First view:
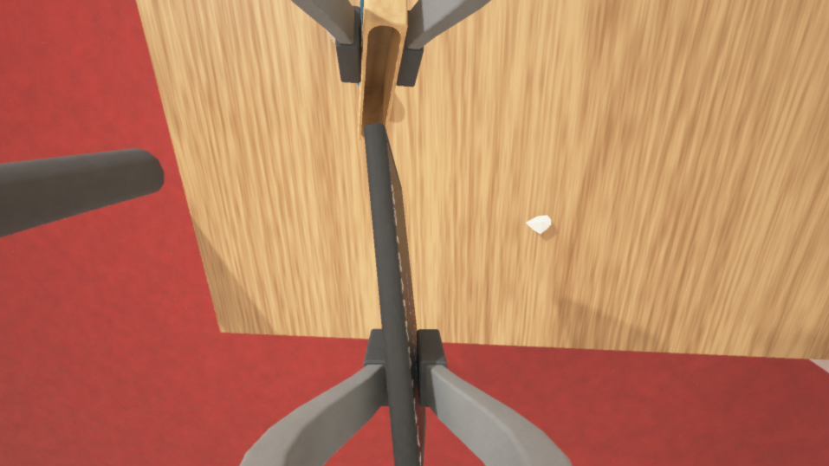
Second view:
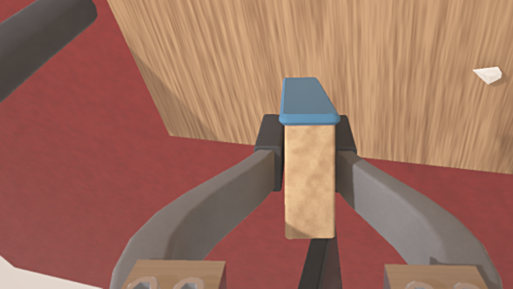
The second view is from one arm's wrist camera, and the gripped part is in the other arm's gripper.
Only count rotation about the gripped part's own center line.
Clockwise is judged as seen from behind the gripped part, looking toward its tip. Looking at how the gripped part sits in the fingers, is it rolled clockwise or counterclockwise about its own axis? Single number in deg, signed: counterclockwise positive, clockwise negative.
5

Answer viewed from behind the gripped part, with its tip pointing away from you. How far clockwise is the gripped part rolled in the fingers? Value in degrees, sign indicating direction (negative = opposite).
-5

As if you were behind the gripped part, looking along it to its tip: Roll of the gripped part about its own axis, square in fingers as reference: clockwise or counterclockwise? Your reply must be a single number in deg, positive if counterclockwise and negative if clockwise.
5

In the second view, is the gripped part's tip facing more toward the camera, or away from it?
Toward

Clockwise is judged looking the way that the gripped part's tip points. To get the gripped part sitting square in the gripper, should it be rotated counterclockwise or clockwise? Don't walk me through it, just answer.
Clockwise
